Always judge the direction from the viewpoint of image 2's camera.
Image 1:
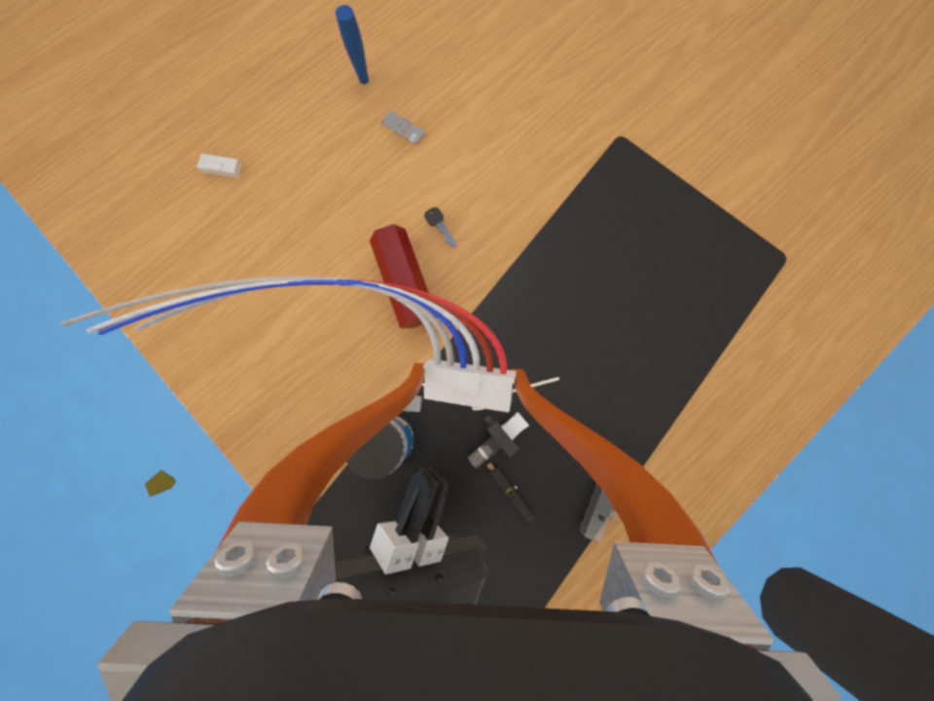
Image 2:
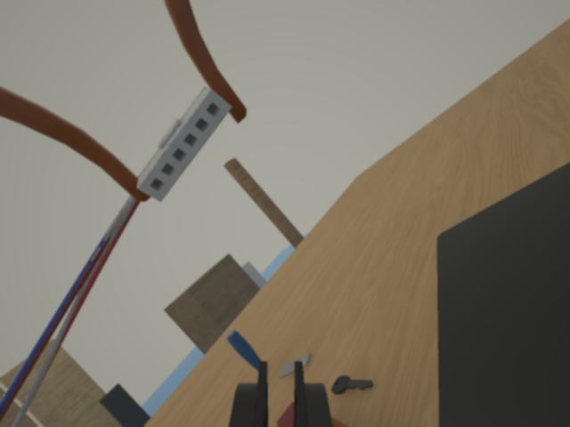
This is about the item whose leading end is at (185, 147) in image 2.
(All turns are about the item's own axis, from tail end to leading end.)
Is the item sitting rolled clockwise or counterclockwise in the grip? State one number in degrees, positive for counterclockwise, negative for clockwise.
+12

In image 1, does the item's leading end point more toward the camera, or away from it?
away

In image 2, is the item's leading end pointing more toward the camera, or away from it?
toward
